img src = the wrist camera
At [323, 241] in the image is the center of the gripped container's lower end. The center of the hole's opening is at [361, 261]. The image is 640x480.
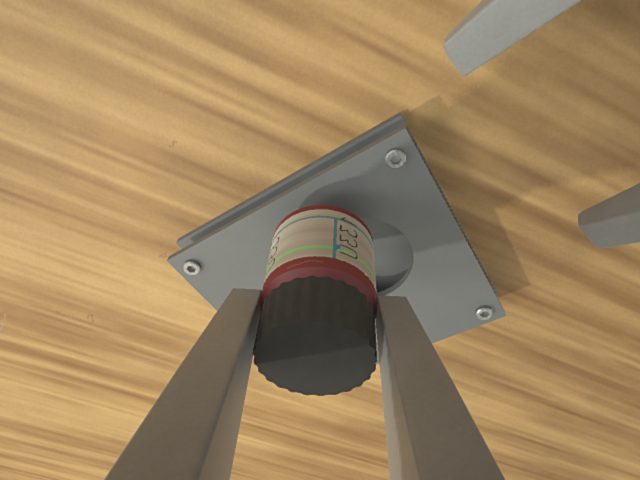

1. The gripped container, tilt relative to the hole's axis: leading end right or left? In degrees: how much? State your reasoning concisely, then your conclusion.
Leading end at [323, 241]
30 mm back along its center line: [317, 327]
If it were straight, that would be at [319, 319]
The difference has a component of 2.8 px left
At about 4.57 px/mm, that's 2.8 / 4.57 = 0.6 mm
Its back end leans asin(0.6 / 30) = 1° that way, so its leading end points right
Answer: Right, 1 degree
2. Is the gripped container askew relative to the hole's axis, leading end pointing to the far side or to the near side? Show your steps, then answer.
If it were straight, the gripped container would be seen about 35° from end-on
It's seen about 39° from end-on
Its back end leans 39 - 35 = 4° to the far side, so its leading end points to the near side
Answer: Near side
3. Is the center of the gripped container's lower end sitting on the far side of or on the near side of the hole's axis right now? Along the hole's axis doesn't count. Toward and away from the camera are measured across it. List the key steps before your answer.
Leading end at [323, 241], hole at [361, 261]
Gap along the axis ≈ 4.8 mm
Pushed straight in, it lands at [323, 231]
Its miss has a component of 30.8 px to the near side
Scale that way ≈ 2.84 px/mm
Offset = 30.8 / 2.84 = 10.8 mm
Answer: Near side
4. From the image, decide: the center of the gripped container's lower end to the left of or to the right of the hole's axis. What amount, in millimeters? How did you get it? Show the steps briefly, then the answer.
Leading end at [323, 241], hole at [361, 261]
Gap along the axis ≈ 4.8 mm
Pushed straight in, it lands at [323, 231]
Its miss has a component of 37.2 px left
Scale that way ≈ 3.49 px/mm
Offset = 37.2 / 3.49 = 10.7 mm
Answer: Left, 10.7 mm
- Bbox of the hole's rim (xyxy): [310, 218, 413, 300]
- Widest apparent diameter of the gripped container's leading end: 84 px
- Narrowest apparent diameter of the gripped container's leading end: 65 px
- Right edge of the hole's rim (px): [413, 261]
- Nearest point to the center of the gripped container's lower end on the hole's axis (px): [362, 272]
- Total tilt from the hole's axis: 5 degrees
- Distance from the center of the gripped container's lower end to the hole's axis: 15.2 mm
